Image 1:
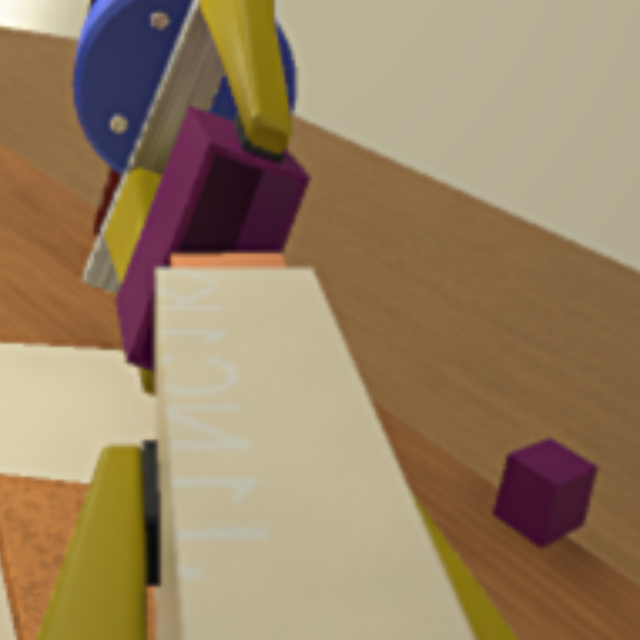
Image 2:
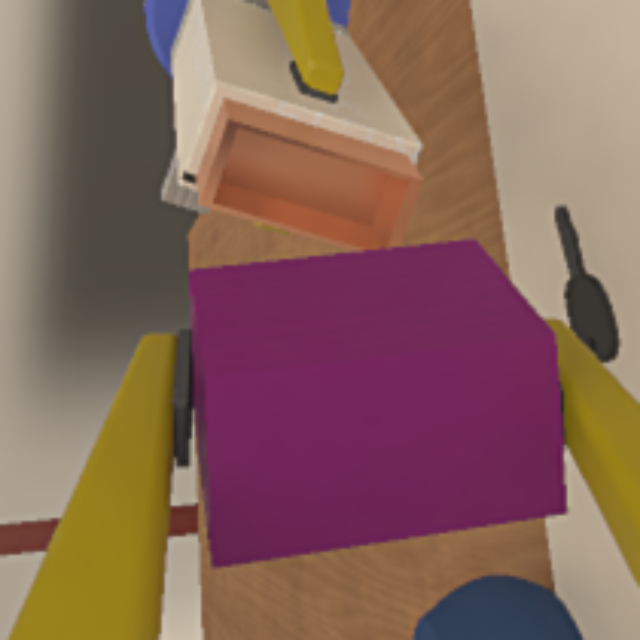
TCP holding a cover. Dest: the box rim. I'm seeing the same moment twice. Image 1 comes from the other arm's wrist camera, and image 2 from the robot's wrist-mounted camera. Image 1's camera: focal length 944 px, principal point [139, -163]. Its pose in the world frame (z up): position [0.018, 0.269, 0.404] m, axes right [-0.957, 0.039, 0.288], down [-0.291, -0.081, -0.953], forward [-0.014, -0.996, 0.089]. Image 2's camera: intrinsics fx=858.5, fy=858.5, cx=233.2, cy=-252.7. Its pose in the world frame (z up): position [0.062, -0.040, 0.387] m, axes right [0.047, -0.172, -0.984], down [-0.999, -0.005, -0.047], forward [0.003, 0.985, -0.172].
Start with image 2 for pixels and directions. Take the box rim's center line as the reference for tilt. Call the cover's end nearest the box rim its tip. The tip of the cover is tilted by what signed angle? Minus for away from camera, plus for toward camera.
-3.9°

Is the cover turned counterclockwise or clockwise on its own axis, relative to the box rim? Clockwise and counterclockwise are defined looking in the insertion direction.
Counterclockwise

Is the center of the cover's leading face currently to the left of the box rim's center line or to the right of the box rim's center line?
Left

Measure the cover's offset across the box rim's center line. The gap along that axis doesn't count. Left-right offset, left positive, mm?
3.0 mm

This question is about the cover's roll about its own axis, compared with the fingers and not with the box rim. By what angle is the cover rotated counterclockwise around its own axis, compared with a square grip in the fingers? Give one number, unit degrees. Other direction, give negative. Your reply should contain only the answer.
0.4

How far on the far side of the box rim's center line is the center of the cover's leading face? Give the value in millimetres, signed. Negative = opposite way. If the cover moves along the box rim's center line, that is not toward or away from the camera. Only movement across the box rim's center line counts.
1.1

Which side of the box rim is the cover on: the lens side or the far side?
the far side

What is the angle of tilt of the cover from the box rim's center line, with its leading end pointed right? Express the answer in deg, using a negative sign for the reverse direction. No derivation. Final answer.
-3.6

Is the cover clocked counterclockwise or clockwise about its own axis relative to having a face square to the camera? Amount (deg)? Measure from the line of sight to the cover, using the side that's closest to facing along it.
Clockwise, 21.4°

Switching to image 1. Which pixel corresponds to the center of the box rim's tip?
[225, 384]

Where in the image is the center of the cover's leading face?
[219, 269]

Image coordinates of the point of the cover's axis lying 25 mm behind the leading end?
[197, 218]

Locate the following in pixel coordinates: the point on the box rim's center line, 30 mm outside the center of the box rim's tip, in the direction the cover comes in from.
[208, 291]

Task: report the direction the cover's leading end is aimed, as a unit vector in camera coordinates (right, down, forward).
[0.11, -0.01, -0.99]

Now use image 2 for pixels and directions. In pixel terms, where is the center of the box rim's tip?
[312, 192]

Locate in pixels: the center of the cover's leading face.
[338, 326]

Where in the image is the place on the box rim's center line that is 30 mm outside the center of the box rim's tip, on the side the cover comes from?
[347, 291]

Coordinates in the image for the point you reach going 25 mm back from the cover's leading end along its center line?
[389, 445]

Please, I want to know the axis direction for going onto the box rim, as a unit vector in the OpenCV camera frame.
[-0.09, 0.00, 1.00]

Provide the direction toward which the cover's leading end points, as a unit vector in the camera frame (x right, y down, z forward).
[-0.13, 0.08, 0.99]

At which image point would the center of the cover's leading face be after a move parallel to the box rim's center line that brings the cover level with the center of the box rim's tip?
[299, 202]

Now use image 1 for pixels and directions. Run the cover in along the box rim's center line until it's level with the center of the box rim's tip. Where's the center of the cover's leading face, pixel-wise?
[242, 373]

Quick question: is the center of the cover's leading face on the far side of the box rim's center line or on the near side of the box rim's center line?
Near side
